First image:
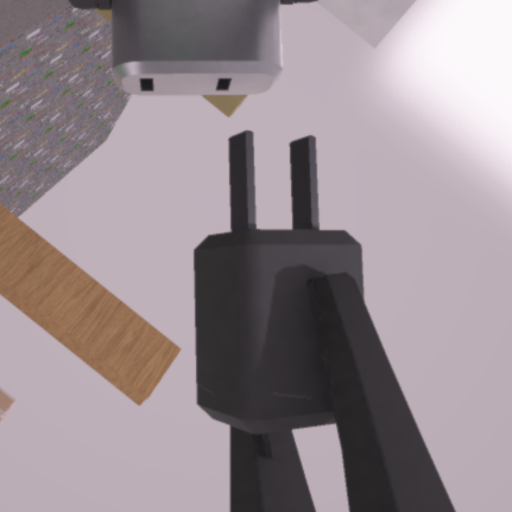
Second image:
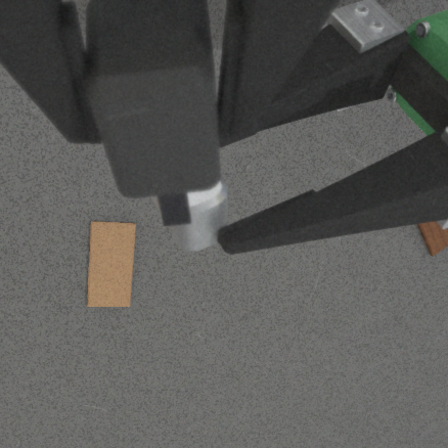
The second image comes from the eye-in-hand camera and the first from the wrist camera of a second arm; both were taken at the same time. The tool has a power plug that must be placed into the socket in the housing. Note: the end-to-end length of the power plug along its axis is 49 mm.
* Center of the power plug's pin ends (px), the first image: (272, 135)
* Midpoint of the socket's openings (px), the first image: (185, 84)
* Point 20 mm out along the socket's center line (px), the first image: (187, 204)
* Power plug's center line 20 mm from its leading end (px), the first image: (275, 248)
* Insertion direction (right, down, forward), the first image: [-0.03, -0.99, 0.13]
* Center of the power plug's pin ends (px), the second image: (176, 199)
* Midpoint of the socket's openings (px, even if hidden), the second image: (179, 159)
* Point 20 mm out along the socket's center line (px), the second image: (173, 103)
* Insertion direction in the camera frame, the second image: [0.06, 0.42, 0.91]
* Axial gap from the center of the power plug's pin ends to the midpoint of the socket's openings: 7 mm
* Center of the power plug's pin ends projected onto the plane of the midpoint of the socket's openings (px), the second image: (178, 216)
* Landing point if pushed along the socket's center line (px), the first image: (270, 97)

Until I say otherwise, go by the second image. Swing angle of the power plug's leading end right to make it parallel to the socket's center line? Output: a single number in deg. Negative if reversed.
-1

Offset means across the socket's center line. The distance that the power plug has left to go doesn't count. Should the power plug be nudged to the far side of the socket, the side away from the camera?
Yes

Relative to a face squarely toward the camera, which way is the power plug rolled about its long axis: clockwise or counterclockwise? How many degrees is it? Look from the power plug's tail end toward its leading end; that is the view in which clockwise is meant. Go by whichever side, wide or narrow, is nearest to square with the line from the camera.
5 deg clockwise

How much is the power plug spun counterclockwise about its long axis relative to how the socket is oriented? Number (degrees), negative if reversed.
-23

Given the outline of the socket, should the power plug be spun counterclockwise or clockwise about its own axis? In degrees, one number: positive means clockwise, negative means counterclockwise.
-23

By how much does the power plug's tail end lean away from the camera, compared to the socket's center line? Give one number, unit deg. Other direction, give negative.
0

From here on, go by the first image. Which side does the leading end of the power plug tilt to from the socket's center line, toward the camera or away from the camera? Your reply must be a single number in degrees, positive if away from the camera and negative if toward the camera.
-1
